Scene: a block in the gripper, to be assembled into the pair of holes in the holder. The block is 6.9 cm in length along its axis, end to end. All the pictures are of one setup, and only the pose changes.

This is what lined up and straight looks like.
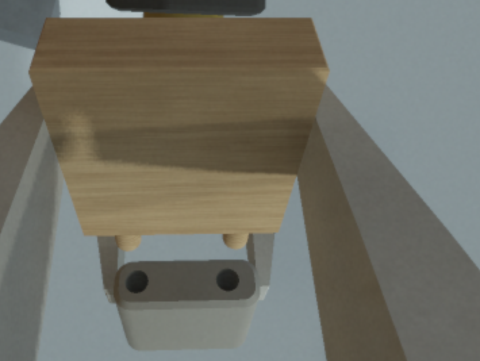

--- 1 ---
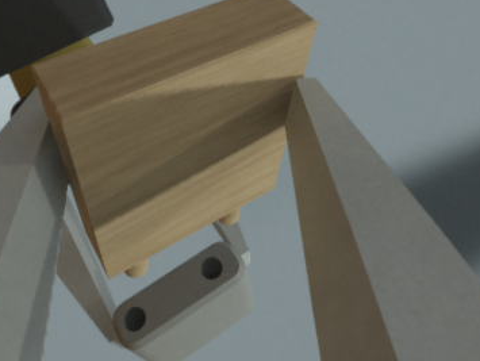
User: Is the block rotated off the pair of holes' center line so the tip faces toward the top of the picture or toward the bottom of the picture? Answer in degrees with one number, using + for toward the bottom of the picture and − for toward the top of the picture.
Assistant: 6
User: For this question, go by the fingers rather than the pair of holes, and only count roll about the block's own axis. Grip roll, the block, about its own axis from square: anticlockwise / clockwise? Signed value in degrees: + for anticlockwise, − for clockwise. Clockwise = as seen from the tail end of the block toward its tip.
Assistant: 30
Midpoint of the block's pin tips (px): (183, 239)
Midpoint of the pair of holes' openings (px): (173, 293)
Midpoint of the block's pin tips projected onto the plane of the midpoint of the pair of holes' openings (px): (201, 274)
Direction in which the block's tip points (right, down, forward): [-0.02, 0.68, 0.74]

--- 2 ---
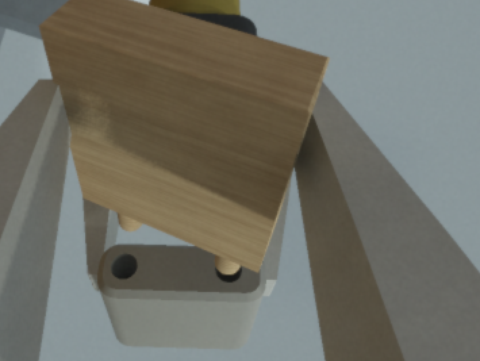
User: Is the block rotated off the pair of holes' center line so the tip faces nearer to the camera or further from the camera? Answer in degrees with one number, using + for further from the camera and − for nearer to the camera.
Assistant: -1
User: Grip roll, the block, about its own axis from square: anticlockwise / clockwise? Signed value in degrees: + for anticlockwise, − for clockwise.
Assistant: -25
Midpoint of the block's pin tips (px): (177, 241)
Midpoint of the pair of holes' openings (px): (176, 267)
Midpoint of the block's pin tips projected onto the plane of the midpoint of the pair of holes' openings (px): (178, 253)
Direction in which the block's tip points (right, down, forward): [-0.04, 0.69, 0.73]

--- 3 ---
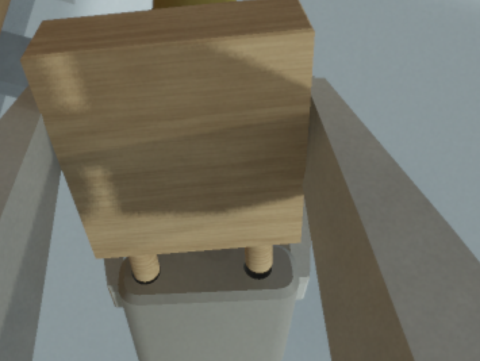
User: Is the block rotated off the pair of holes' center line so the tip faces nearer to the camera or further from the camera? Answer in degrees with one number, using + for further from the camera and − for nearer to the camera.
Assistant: -4
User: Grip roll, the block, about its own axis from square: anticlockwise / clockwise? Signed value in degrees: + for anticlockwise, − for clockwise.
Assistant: 0
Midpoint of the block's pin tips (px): (202, 266)
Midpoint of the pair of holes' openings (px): (201, 268)
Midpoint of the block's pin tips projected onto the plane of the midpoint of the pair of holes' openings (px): (202, 269)
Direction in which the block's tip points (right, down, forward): [0.09, 0.79, 0.60]

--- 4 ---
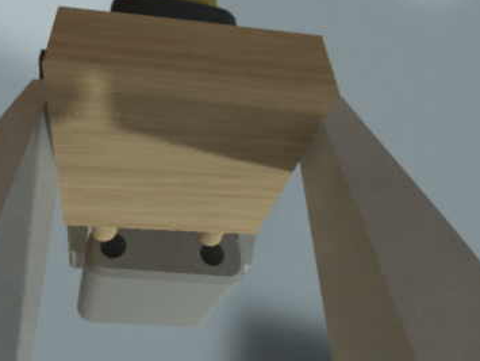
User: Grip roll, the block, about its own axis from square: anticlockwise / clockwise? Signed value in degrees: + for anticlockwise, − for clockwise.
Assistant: 0
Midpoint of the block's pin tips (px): (157, 232)
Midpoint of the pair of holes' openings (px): (163, 249)
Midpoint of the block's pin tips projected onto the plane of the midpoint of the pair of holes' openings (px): (152, 244)
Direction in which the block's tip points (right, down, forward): [-0.16, 0.64, 0.75]

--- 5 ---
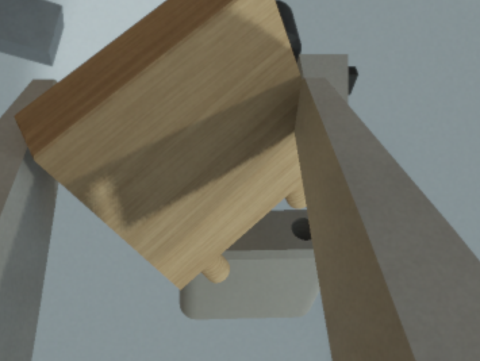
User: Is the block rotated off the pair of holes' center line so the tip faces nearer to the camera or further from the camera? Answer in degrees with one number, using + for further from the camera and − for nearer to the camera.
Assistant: 8
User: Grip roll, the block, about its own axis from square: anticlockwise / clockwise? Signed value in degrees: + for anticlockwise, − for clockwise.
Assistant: 32
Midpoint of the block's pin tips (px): (259, 234)
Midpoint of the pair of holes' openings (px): (254, 229)
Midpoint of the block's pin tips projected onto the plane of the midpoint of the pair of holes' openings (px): (256, 247)
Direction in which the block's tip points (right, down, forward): [0.39, 0.63, 0.67]
